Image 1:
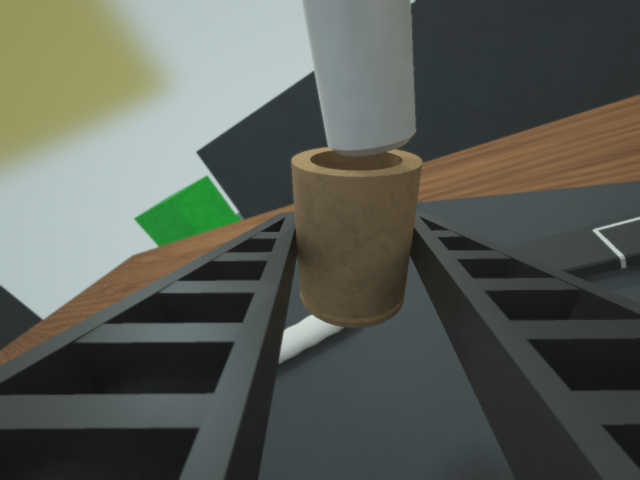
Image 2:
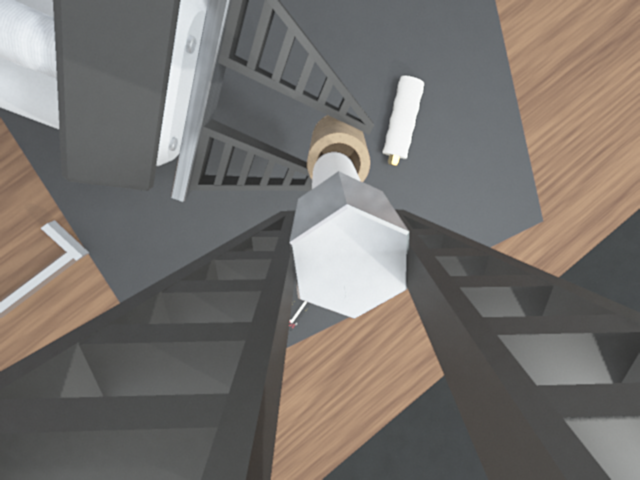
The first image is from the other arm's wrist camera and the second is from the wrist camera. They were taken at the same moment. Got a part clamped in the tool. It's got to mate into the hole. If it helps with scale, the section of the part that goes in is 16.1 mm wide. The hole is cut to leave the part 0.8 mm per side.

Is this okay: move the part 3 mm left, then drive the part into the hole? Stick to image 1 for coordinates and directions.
Not yet. Tilt the part's tail end 10° right and 3° away from the camera, pivoting on its tip. Then make that move, and slide it straight in.
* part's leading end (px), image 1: (371, 145)
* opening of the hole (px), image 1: (355, 158)
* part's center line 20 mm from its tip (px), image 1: (357, 16)
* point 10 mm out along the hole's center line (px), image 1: (357, 102)
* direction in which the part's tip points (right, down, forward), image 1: [0.18, 0.85, 0.49]
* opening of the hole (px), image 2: (338, 164)
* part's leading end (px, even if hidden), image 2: (333, 172)
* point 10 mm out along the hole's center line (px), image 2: (338, 175)
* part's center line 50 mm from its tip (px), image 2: (342, 220)
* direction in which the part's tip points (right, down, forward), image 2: [-0.03, -0.43, 0.90]
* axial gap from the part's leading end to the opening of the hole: 3 mm
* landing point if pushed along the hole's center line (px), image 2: (333, 170)
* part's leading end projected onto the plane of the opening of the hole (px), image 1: (370, 159)

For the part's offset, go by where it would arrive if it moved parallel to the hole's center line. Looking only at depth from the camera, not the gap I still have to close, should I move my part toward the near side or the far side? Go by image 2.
Toward the near side.

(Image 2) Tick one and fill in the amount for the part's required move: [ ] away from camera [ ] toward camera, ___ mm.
Toward camera, 2 mm
